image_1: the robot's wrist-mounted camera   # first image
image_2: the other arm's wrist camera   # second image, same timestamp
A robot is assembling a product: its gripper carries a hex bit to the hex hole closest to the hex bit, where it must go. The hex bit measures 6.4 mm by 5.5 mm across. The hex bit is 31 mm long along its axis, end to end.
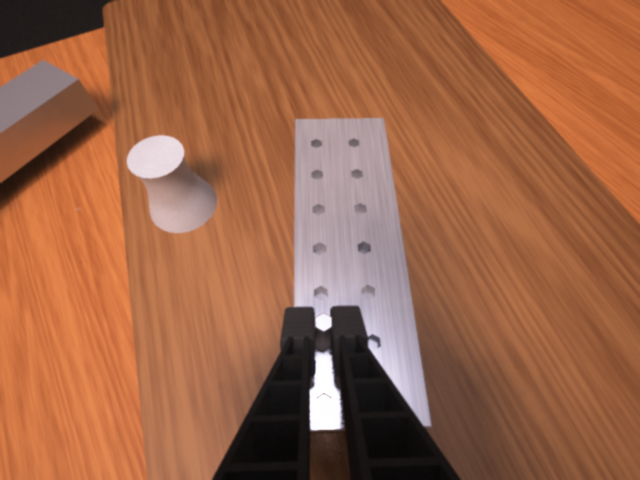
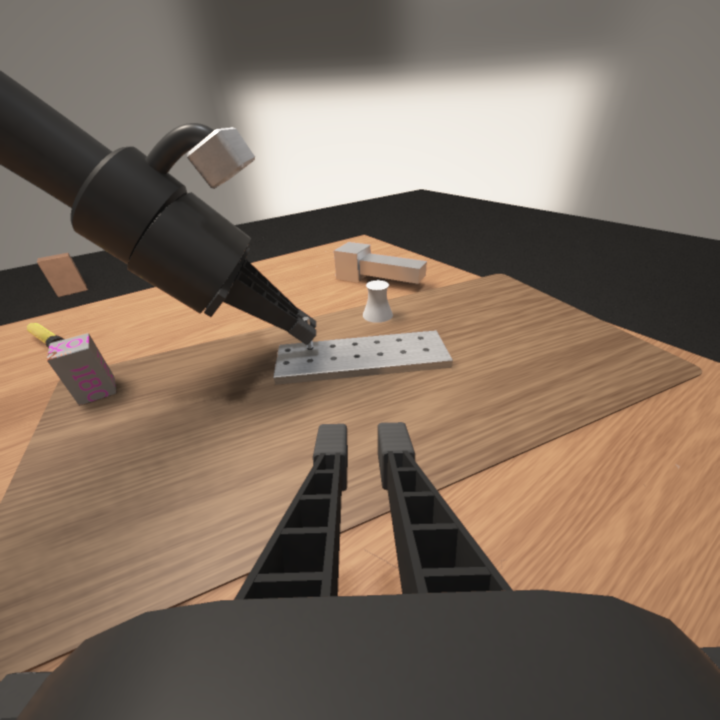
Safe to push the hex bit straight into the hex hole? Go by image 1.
Yes. It's lined up and straight, so slide it straight in.
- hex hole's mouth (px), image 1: [322, 343]
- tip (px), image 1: [322, 343]
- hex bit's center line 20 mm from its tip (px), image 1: [323, 330]
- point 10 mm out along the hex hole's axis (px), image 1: [322, 337]
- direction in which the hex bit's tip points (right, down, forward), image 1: [-0.01, 0.47, 0.88]
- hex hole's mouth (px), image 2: [310, 348]
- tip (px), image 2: [310, 347]
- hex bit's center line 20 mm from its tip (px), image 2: [307, 328]
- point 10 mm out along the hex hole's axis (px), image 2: [309, 339]
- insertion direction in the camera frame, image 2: [0.04, 0.81, 0.59]
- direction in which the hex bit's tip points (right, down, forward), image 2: [0.04, 0.81, 0.59]
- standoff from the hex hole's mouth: 1.2 mm
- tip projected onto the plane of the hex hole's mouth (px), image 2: [310, 348]
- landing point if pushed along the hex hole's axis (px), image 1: [322, 343]
